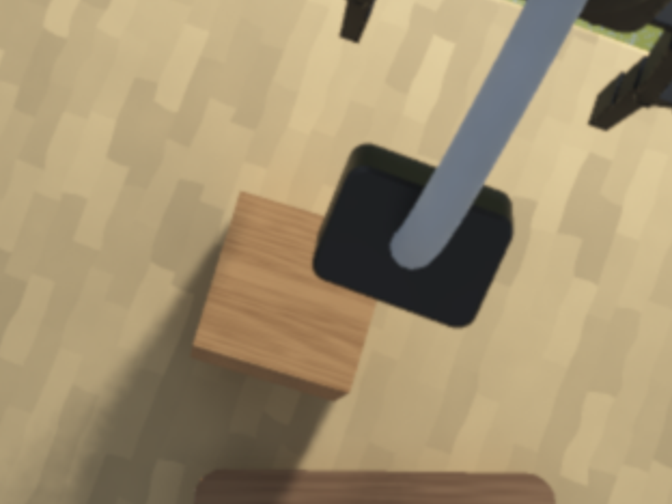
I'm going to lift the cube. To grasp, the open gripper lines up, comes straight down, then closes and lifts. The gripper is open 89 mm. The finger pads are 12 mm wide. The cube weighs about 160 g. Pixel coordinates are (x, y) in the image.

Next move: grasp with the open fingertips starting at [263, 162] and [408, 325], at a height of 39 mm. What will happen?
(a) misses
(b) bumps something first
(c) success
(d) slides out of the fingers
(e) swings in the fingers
d
